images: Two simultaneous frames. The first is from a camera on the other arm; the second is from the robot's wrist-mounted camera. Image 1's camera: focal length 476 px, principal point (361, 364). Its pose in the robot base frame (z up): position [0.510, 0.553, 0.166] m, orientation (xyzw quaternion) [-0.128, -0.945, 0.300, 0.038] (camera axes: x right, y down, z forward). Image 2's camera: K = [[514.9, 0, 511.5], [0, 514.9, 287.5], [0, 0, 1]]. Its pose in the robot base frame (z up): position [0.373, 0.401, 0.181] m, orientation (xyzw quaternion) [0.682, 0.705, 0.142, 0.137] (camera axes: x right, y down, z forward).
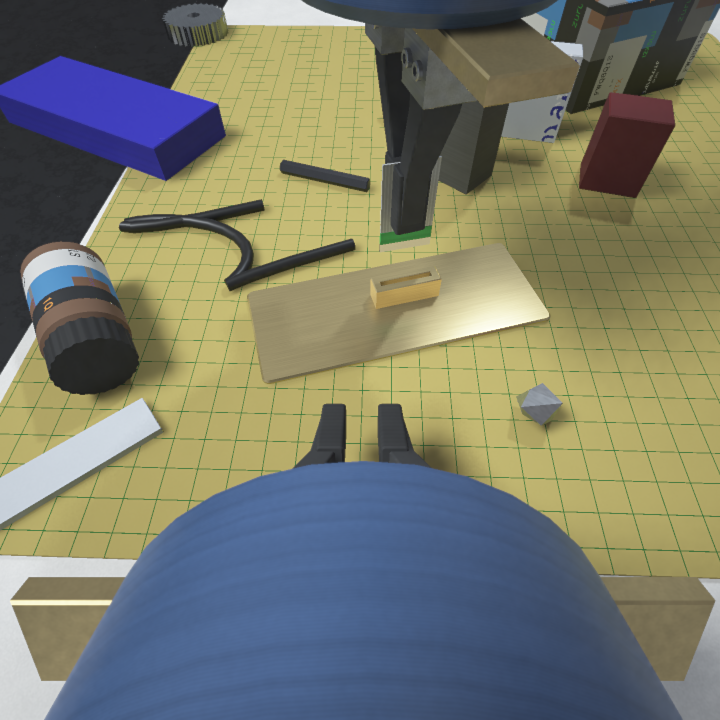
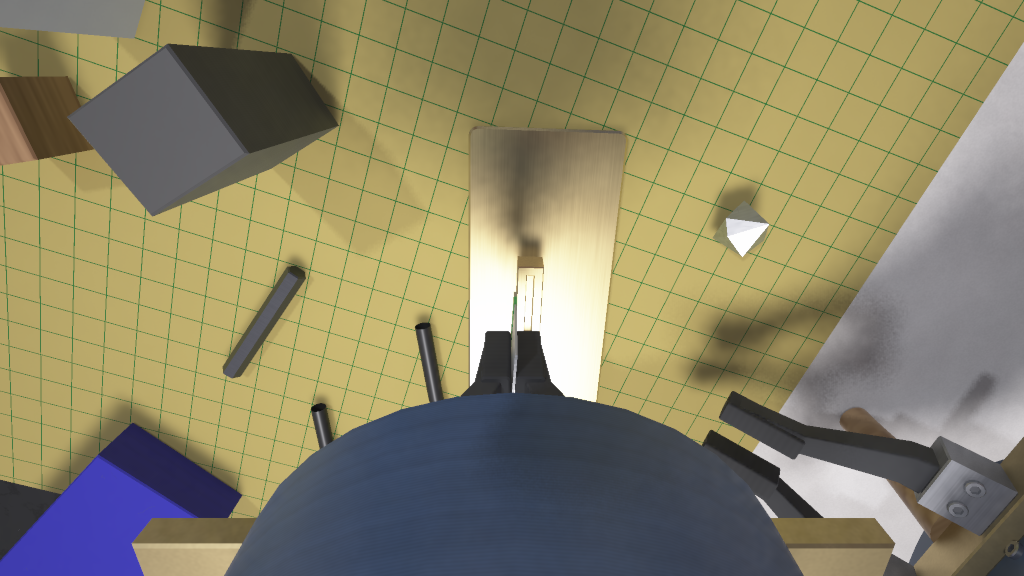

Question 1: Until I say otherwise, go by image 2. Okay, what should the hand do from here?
Shift the held ribbon cable 5.7 mm to the right and 0.6 mm further from the camera. Then push it straight in.
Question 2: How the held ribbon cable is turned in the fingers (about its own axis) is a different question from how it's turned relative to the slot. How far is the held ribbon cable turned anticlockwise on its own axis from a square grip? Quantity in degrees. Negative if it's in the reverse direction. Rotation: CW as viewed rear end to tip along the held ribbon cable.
-4
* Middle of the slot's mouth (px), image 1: (406, 278)
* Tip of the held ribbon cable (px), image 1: (404, 247)
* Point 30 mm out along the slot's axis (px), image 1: (411, 223)
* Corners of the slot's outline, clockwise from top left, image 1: (380, 281), (430, 271), (432, 275), (381, 285)
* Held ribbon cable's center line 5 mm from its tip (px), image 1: (405, 238)
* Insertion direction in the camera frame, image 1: [0.00, 0.58, 0.82]
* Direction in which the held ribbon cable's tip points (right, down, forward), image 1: [0.00, 0.58, 0.82]
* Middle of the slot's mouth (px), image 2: (528, 306)
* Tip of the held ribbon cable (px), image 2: (513, 322)
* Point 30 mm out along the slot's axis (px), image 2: (531, 348)
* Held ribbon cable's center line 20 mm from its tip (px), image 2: (513, 352)
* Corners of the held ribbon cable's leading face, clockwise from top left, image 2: (513, 291), (517, 291), (512, 351), (509, 351)
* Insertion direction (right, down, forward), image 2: [0.00, -0.39, 0.92]
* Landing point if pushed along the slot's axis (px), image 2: (512, 306)
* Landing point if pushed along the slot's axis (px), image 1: (402, 269)
